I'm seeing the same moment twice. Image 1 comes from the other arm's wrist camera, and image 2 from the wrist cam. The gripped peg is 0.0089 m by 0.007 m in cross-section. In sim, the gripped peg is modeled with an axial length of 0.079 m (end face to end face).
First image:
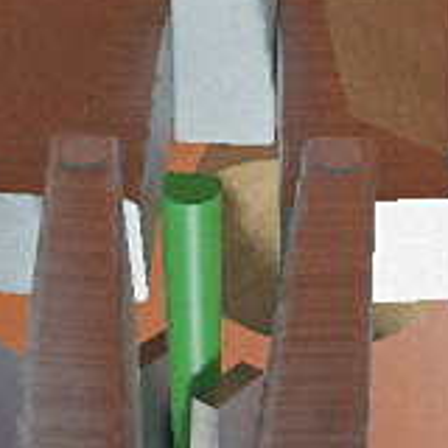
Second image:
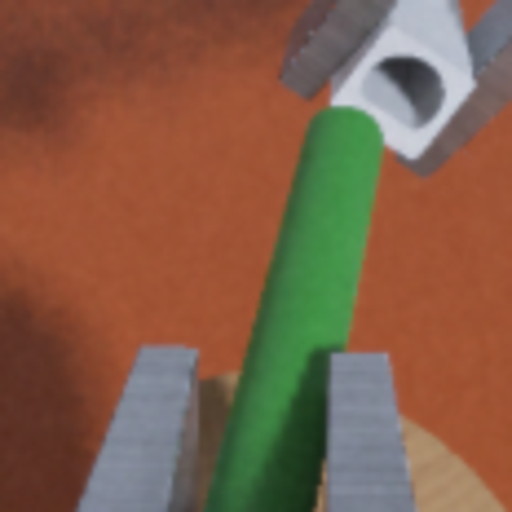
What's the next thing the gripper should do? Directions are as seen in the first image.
Swing the gripped peg's back end 10° to the near side, pivoting on its leading end. Roll it 3° clockwise, as seen from its back end. Move the gripped peg 5.3 mm right and 4.3 mm to the near side. Then push it straight in.
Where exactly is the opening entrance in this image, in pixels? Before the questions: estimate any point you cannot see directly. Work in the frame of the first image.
(227, 120)
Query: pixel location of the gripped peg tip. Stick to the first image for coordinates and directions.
(190, 183)
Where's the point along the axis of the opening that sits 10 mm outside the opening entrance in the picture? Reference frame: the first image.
(228, 183)
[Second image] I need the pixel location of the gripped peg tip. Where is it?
(345, 137)
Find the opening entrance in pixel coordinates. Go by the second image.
(402, 94)
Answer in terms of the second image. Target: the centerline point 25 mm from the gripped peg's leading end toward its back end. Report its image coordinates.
(313, 273)
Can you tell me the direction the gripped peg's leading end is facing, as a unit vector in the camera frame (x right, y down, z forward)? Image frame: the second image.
[0.10, -0.51, 0.85]
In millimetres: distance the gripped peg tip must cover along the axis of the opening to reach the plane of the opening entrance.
12.5 mm
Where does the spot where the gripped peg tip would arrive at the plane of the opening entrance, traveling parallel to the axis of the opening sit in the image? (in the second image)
(345, 92)
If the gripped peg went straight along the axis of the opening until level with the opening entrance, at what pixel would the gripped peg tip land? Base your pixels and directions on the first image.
(188, 106)
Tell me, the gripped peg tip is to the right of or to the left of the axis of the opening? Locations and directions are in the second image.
Left
